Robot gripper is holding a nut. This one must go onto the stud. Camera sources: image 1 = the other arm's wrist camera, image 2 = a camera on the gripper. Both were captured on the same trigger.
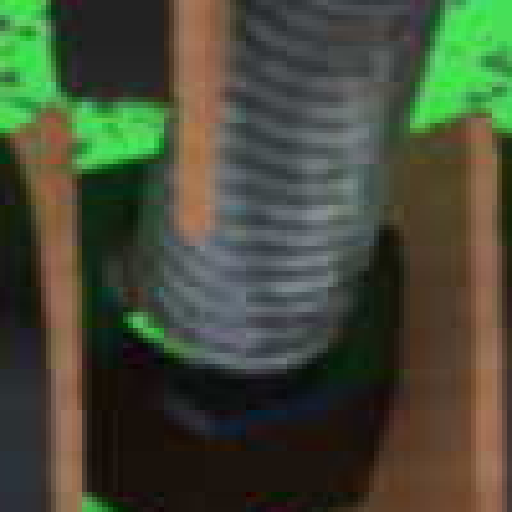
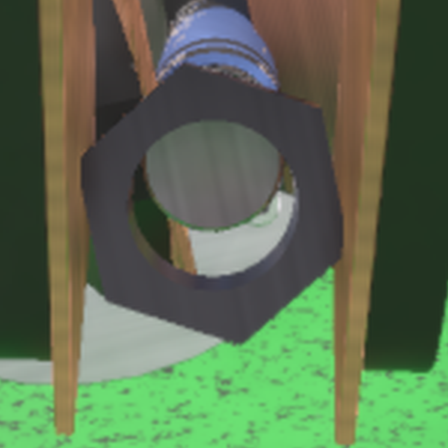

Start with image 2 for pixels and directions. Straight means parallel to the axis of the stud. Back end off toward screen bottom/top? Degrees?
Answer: Toward screen top, 3°

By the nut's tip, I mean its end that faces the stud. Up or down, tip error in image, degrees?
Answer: Down 3°

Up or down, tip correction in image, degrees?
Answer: Up 3°

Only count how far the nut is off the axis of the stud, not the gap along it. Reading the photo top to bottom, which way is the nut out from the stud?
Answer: Toward the bottom

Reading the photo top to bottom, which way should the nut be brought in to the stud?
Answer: Toward the top

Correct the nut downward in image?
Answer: No
